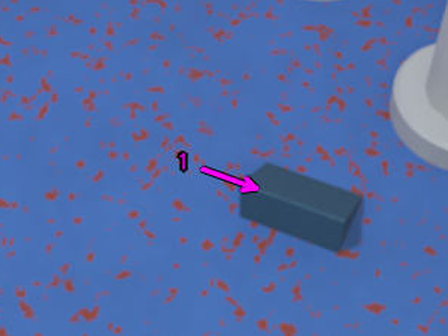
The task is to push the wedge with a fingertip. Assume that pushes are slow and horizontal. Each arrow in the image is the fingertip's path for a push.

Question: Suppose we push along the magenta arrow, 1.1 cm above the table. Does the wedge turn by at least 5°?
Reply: No.

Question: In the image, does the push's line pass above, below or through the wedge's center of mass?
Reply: Through it

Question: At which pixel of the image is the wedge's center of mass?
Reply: (299, 204)

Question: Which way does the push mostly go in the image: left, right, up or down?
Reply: right

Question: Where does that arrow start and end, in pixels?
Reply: From (202, 169) to (255, 188)
